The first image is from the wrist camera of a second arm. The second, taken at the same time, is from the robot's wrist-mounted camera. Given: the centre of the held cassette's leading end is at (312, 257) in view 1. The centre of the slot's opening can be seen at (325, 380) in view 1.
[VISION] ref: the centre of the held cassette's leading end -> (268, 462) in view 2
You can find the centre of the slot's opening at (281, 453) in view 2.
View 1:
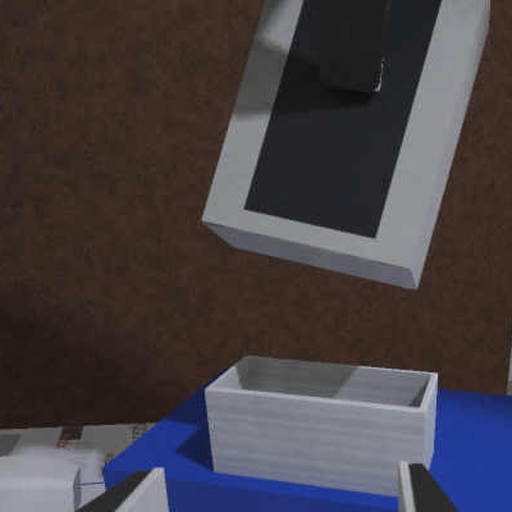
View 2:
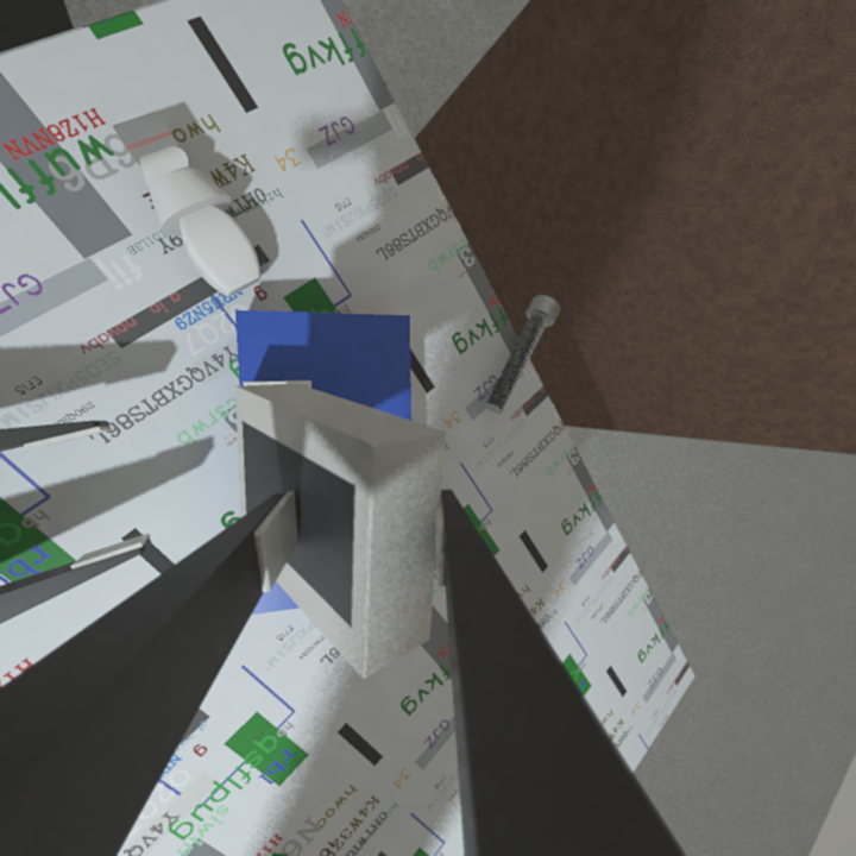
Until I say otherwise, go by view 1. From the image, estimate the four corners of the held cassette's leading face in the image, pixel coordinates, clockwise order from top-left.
(203, 223), (408, 270), (414, 290), (233, 246)
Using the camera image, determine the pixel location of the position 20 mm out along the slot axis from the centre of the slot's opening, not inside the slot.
(323, 304)
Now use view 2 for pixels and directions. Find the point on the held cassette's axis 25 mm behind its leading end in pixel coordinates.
(305, 488)
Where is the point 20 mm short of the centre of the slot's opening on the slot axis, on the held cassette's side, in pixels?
(276, 462)
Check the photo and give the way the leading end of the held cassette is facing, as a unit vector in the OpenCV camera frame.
[-0.67, -0.22, 0.71]
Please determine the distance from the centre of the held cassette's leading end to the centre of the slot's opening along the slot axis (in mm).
31.6
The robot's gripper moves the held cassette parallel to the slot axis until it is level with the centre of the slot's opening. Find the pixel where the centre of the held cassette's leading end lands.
(276, 448)
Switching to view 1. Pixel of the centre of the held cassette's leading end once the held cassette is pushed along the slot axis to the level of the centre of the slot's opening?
(316, 381)
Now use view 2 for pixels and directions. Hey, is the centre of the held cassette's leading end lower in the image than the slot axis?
no
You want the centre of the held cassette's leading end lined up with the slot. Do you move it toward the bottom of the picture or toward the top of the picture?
down
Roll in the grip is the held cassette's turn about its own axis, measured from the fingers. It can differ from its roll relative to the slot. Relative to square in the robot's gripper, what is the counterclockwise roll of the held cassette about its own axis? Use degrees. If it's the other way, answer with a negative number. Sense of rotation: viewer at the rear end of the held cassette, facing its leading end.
-7
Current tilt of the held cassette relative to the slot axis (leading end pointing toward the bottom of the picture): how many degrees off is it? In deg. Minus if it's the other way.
-9
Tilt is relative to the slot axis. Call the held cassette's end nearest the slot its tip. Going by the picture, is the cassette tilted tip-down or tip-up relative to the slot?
tip-up
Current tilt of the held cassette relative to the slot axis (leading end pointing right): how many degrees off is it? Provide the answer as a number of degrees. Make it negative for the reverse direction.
-28
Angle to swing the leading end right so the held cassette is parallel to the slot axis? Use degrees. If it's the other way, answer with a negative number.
28
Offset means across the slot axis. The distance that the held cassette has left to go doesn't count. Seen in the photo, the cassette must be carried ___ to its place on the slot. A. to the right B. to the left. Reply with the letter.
A
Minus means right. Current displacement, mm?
1.5 mm
